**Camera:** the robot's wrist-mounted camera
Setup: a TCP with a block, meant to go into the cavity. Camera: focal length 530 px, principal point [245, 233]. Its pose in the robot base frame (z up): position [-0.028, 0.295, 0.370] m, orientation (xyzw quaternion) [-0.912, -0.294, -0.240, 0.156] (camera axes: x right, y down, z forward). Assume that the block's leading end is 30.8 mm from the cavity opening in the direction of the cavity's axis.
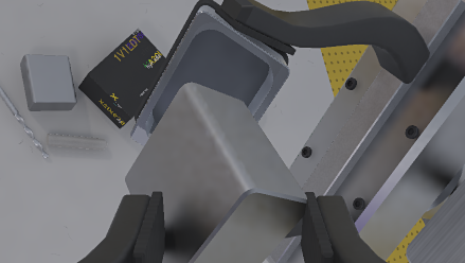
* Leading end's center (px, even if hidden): [183, 142]
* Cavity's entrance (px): [208, 104]
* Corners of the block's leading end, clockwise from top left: [185, 80], [245, 103], [182, 192], [123, 180]
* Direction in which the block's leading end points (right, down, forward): [-0.40, -0.73, 0.55]

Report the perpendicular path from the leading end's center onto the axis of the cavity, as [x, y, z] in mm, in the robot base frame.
[2.7, 2.7, 2.8]

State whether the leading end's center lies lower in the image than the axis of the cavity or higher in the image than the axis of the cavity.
Lower

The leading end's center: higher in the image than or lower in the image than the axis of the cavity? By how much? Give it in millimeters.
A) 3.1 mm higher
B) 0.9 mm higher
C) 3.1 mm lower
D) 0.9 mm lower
D

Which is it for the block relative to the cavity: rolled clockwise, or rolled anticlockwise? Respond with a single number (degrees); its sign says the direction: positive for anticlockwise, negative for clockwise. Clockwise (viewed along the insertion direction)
+1.2

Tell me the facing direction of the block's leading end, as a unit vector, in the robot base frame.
[-0.55, 0.62, -0.57]

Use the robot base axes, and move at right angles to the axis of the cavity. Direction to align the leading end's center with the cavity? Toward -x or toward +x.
+x

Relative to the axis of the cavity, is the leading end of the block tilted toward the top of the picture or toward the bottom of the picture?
Up

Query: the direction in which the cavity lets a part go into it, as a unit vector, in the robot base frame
[0.00, 0.72, -0.69]

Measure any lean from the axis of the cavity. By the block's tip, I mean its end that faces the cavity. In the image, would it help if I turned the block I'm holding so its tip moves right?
Yes
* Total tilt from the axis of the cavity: 33.0 degrees
